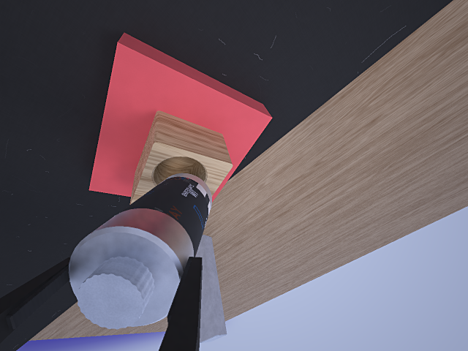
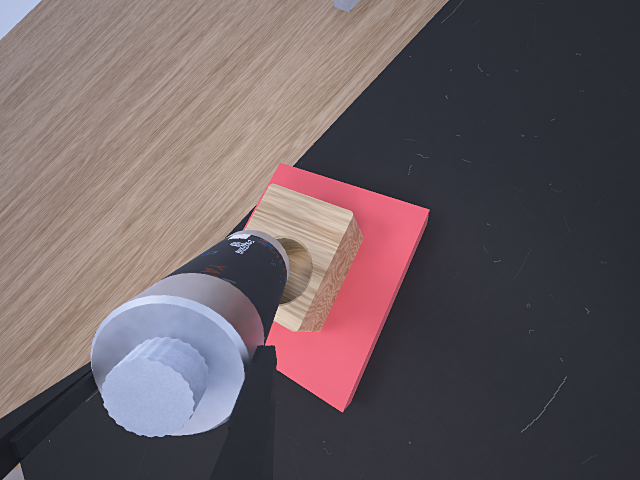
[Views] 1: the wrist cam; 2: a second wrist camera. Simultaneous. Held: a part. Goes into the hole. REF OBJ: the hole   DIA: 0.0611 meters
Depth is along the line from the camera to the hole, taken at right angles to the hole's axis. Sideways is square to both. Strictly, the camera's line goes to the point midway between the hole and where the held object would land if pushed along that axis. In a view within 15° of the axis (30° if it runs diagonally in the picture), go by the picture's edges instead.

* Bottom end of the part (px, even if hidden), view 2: (252, 266)
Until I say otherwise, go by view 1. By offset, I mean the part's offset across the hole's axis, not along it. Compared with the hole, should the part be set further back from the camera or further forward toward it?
Further back
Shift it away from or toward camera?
Away
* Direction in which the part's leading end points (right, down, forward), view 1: [0.00, -0.22, 0.97]
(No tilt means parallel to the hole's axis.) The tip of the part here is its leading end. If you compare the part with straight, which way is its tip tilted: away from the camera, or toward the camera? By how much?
Away from the camera, 31 degrees
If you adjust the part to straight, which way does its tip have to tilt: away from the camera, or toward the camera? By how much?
Toward the camera, 31 degrees
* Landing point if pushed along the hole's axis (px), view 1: (183, 174)
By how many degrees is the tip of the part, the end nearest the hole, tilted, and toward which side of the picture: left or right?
15° to the right
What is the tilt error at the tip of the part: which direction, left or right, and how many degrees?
Right, 15°
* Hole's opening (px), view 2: (278, 269)
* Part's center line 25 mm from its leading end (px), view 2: (243, 277)
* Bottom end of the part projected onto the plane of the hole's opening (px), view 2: (274, 275)
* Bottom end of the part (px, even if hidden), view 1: (185, 199)
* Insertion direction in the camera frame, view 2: [0.27, 0.30, 0.91]
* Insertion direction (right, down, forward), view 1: [-0.23, -0.69, 0.69]
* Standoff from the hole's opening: 38.7 mm
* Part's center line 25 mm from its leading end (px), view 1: (178, 208)
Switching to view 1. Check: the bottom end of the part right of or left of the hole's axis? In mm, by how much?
3.5 mm right
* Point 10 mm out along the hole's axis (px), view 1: (180, 183)
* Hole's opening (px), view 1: (180, 177)
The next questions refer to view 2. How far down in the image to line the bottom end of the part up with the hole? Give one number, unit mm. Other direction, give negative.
-6.2
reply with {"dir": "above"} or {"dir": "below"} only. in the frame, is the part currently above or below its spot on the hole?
{"dir": "below"}
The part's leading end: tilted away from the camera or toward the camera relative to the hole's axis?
Away
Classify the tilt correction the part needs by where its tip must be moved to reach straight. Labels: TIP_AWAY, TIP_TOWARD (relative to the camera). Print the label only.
TIP_TOWARD
